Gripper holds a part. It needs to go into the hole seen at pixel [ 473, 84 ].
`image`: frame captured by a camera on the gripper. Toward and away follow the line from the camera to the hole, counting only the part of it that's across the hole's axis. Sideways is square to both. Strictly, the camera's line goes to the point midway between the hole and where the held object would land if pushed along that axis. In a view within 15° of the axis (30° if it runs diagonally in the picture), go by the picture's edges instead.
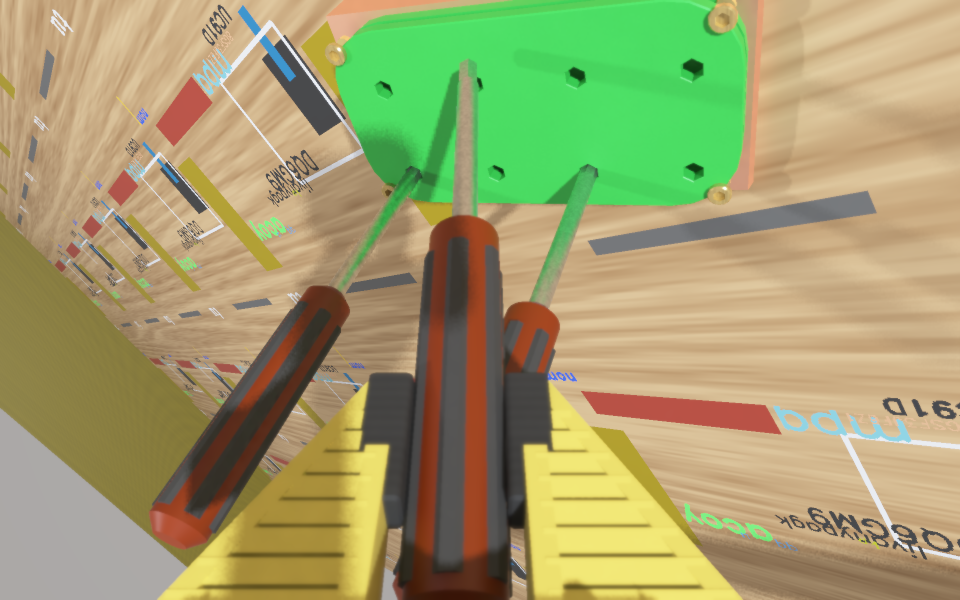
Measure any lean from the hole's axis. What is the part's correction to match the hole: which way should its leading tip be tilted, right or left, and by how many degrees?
Right, 16.0 degrees
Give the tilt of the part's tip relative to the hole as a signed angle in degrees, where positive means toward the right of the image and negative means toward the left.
-16.0°
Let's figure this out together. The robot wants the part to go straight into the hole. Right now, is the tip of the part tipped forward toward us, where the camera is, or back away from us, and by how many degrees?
Back away from us, 10.5 degrees.
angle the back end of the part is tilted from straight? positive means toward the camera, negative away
+10.5°
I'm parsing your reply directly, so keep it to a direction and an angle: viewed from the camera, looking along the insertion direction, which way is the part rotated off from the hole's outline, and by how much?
clockwise 14.2°
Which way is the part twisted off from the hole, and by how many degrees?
Clockwise, 14.2°
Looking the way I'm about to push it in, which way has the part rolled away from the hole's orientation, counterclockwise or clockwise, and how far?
Clockwise, 14.2°.
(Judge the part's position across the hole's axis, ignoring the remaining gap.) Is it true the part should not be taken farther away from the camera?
No
